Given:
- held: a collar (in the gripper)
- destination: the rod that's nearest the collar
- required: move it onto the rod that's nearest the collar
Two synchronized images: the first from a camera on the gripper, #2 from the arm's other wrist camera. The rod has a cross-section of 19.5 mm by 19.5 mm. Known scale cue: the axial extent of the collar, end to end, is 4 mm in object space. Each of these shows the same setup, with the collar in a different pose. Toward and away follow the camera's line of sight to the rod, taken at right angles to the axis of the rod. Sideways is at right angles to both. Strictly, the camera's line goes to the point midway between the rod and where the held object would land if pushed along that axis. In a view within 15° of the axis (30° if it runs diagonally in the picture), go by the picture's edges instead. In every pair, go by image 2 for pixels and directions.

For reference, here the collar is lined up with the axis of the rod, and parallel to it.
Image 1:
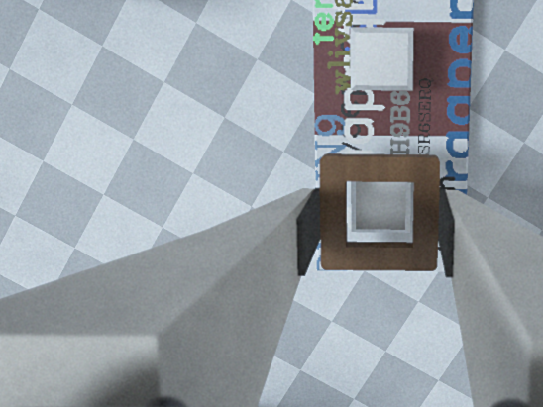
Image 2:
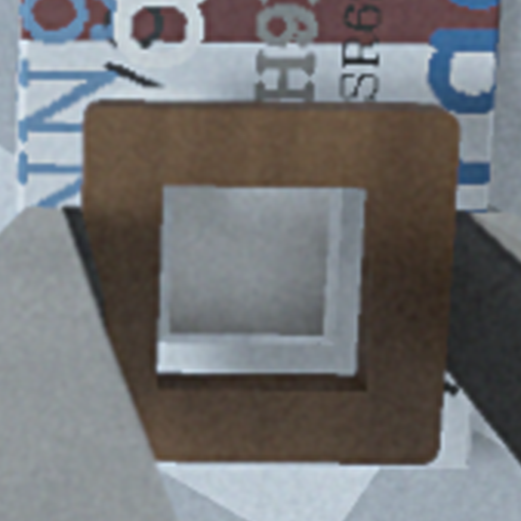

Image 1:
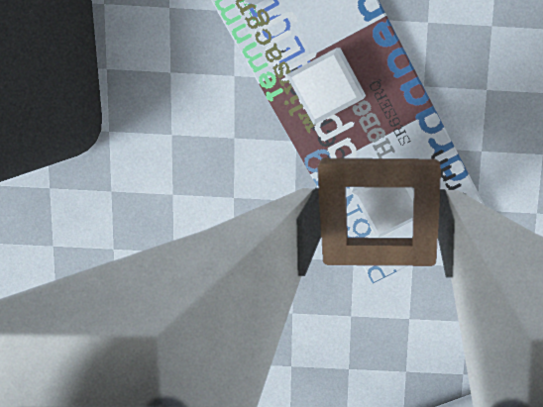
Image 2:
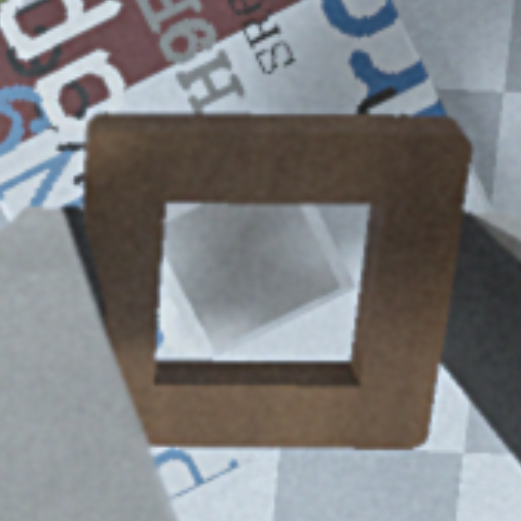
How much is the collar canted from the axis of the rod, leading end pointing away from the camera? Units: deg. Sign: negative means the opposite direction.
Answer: -11.0
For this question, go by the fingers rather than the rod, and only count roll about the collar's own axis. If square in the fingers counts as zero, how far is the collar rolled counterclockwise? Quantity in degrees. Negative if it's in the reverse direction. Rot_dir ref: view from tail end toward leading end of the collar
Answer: 0.0

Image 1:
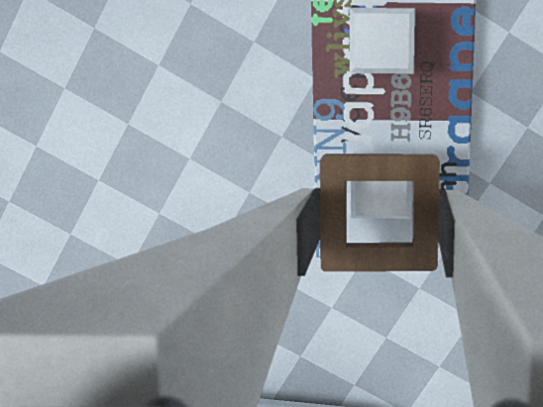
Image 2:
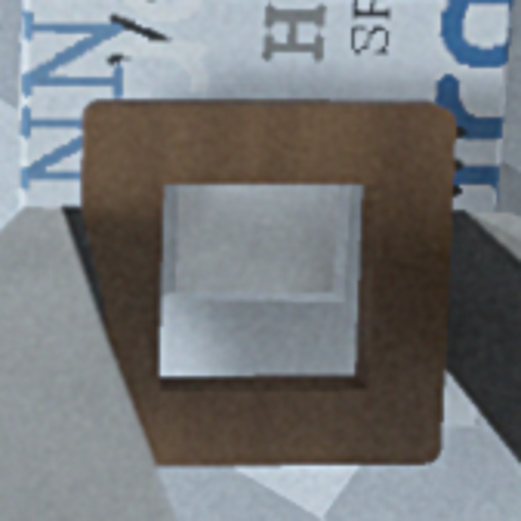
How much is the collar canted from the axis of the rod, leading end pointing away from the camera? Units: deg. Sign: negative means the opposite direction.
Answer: +2.8
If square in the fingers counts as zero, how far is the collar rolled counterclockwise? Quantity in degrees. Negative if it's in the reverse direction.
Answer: +0.1
